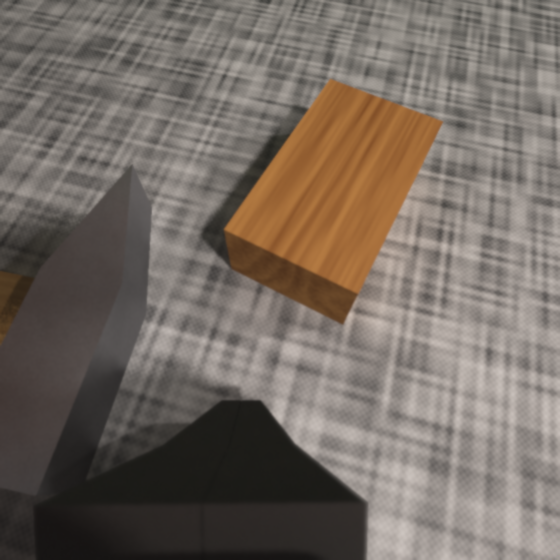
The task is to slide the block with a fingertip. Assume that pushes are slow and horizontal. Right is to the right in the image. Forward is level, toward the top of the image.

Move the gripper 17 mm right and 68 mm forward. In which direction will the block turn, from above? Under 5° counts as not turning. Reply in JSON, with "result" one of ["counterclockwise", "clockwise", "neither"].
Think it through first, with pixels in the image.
The push goes from [241, 415] to [288, 242].
In the image, it goes mostly up.
The center of mass is at [336, 196].
The push's line passes left of the center of mass.
Pushing up, left of the center of mass, turns it clockwise.
Answer: {"result": "clockwise"}

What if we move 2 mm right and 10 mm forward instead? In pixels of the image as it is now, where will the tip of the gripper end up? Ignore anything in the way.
[247, 386]

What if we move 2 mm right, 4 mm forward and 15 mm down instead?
[250, 408]
